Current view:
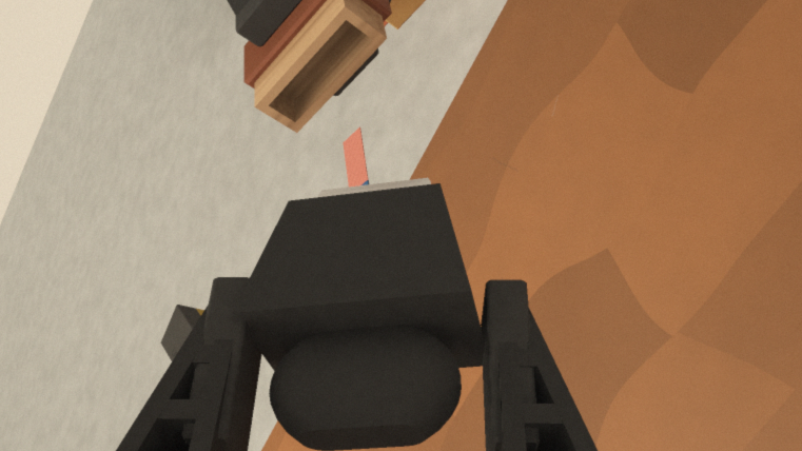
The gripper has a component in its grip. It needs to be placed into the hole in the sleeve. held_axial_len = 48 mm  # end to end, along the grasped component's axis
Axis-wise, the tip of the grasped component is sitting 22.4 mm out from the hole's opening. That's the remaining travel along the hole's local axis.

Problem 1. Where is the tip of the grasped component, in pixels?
(376, 190)

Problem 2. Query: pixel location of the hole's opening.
(319, 73)

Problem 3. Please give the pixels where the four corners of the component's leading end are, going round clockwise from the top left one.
(321, 190), (427, 177), (431, 190), (327, 202)

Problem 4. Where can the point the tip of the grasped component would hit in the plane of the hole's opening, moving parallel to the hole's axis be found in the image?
(363, 118)

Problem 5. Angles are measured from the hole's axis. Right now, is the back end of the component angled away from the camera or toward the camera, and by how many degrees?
Away from the camera, 8 degrees

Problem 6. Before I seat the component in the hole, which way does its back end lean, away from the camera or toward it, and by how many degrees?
Away from the camera, by 8 degrees.

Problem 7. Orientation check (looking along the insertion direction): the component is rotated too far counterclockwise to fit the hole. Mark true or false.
False

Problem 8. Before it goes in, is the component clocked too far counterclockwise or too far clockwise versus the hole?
clockwise

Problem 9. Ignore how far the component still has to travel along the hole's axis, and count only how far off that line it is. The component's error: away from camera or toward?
Away from the camera.

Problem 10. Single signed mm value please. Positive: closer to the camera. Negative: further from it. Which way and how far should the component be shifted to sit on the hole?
11.9

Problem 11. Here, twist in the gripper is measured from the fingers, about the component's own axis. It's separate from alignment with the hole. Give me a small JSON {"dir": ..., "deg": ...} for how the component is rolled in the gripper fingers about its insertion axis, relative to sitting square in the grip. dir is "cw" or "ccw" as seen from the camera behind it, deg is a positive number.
{"dir": "ccw", "deg": 11}

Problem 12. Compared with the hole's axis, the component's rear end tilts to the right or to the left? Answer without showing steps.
left

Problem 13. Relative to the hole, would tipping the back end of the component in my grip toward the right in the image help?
Yes
